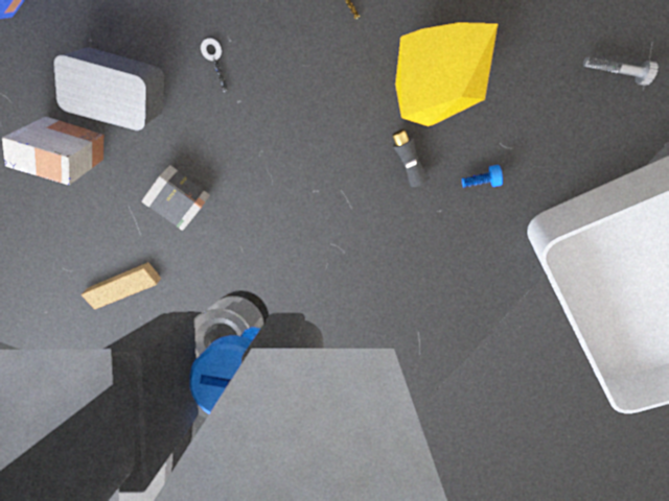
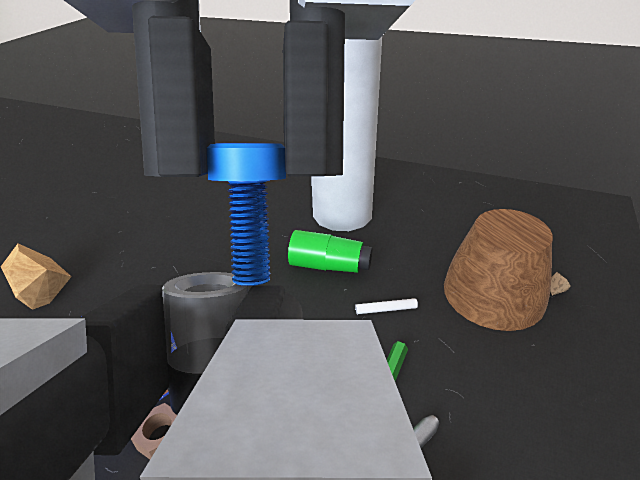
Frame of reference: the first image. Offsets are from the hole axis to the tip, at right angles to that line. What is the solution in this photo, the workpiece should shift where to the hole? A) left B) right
A
